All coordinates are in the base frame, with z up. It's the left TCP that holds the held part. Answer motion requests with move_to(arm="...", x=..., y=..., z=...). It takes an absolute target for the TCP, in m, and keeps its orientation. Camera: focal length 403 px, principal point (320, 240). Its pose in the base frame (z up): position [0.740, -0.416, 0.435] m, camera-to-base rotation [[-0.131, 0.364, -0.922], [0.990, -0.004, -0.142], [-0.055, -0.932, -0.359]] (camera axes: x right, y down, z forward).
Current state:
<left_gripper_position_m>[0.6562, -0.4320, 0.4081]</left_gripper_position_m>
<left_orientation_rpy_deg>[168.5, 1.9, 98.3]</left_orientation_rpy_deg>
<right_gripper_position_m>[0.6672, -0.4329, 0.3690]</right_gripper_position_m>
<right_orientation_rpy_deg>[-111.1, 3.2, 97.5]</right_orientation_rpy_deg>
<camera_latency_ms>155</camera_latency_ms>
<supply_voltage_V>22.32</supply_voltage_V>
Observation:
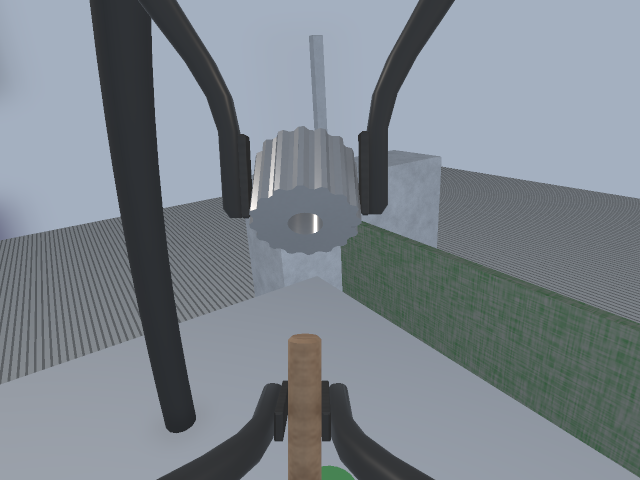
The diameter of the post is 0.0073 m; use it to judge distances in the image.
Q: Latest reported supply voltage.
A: 22.32 V

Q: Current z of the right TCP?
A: 0.3690 m

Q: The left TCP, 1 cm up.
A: move_to(arm="left", x=0.6562, y=-0.4320, z=0.4181)

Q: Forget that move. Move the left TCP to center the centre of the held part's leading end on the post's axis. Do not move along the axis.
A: move_to(arm="left", x=0.6543, y=-0.4324, z=0.4073)
